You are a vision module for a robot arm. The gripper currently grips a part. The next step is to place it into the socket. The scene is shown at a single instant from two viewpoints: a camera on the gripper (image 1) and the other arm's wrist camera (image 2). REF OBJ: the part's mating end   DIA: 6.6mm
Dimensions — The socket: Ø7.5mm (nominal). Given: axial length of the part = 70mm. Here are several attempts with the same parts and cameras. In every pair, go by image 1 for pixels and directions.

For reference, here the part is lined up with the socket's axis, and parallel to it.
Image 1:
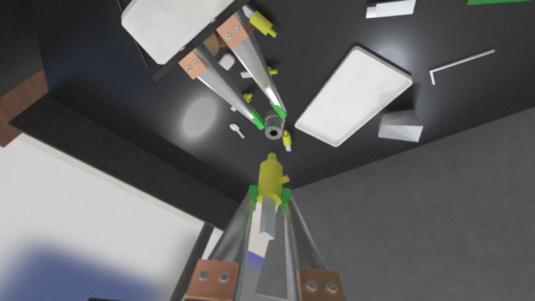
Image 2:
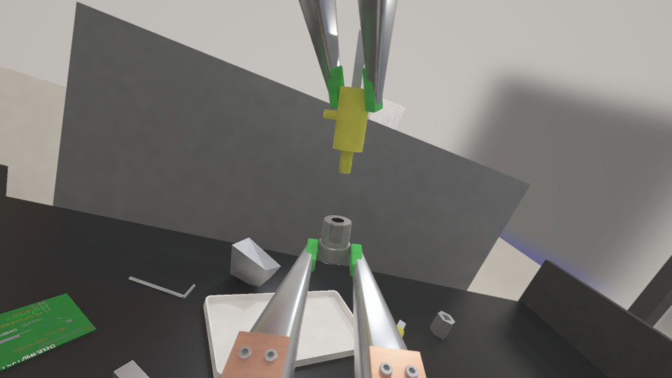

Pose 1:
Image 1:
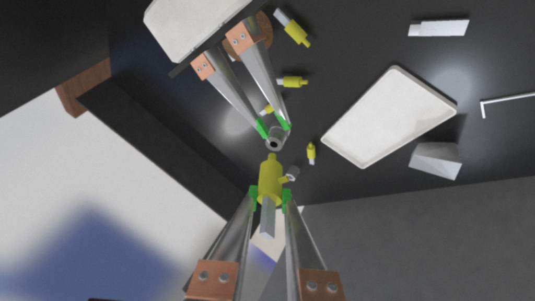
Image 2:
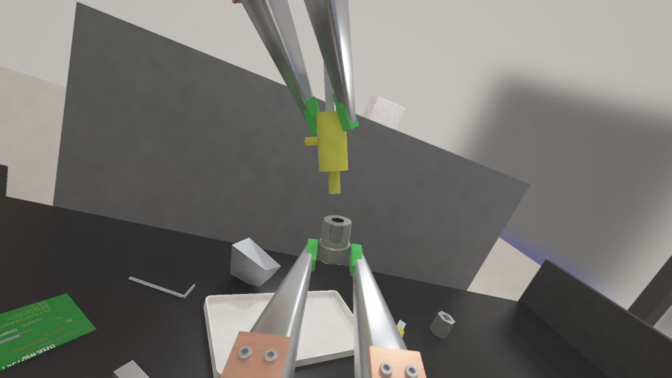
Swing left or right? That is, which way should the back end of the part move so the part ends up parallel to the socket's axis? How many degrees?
left, 13 deg
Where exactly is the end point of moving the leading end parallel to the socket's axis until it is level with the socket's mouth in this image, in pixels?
(277, 143)

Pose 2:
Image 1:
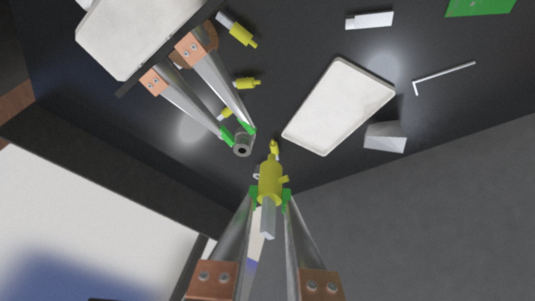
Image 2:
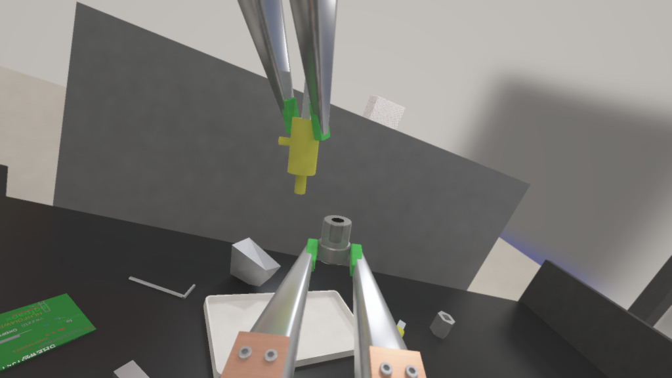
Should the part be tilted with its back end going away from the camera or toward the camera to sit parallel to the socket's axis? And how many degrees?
0 deg
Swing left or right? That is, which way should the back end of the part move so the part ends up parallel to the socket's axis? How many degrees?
0 deg
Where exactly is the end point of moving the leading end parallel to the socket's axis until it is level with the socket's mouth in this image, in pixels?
(272, 147)

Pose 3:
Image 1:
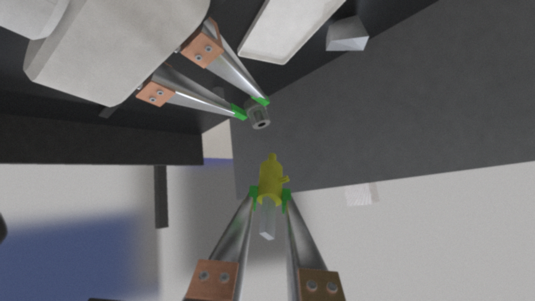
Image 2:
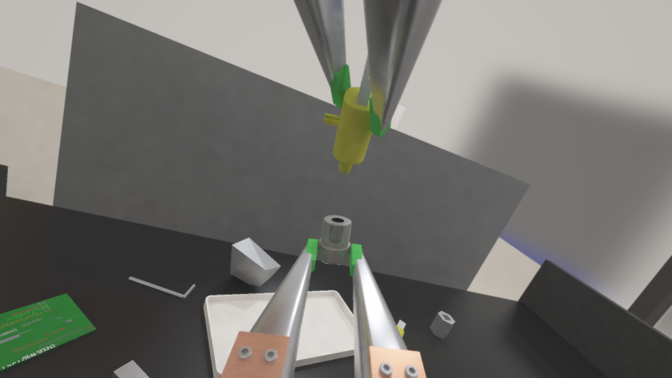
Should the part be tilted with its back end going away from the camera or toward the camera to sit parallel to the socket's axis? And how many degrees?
away, 31 deg
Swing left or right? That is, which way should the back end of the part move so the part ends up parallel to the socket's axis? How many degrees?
right, 17 deg
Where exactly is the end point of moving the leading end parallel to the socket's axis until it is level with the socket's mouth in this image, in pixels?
(260, 124)
